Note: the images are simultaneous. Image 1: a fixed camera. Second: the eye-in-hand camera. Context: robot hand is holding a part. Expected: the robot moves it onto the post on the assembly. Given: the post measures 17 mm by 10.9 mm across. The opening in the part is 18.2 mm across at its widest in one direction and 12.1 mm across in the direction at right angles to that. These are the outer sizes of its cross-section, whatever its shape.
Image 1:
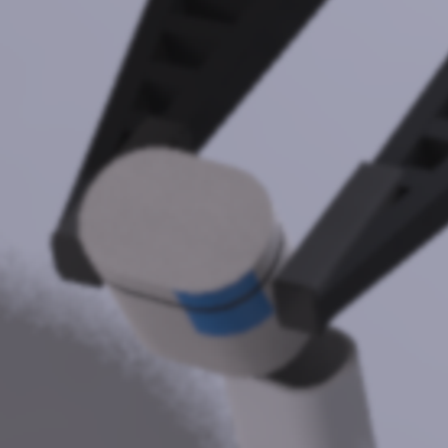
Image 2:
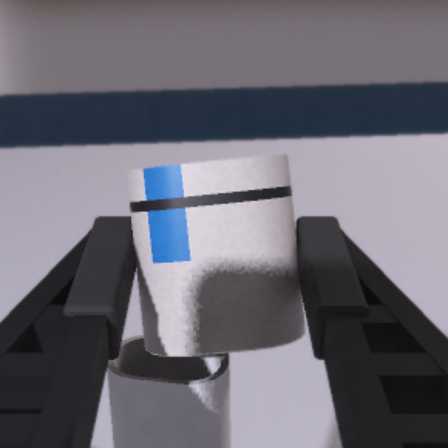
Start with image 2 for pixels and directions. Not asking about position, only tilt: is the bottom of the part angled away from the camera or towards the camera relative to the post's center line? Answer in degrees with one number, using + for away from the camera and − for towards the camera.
-20
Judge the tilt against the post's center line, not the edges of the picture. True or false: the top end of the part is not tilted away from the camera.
False
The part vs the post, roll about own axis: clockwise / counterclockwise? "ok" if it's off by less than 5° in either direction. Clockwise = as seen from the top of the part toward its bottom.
Counterclockwise
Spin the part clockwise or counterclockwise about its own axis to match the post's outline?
Clockwise
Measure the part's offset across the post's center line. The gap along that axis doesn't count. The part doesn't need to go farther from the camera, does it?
Yes, it does.
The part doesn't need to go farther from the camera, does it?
Yes, it does.
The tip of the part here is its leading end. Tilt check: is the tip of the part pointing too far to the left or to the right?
right
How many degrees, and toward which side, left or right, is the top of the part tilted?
4 degrees, left
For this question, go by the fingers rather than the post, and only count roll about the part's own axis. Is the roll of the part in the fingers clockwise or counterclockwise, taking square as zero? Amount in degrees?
1° clockwise
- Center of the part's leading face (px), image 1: [224, 308]
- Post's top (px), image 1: [287, 349]
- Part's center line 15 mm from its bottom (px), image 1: [194, 253]
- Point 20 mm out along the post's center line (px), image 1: [261, 225]
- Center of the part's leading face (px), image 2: [225, 339]
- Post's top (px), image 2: [167, 358]
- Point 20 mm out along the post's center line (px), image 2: [160, 224]
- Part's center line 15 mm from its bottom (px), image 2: [213, 229]
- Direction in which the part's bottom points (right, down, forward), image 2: [0.10, 0.99, 0.02]
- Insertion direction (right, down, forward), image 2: [0.02, 0.94, 0.35]
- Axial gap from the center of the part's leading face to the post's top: 3.4 mm
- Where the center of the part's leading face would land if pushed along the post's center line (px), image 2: [225, 361]
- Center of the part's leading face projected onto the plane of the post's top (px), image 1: [229, 329]
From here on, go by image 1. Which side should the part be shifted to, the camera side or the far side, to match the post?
The camera side, 5.4 mm.
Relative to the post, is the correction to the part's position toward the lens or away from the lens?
Toward the lens
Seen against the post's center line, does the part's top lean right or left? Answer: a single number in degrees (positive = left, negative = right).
+7
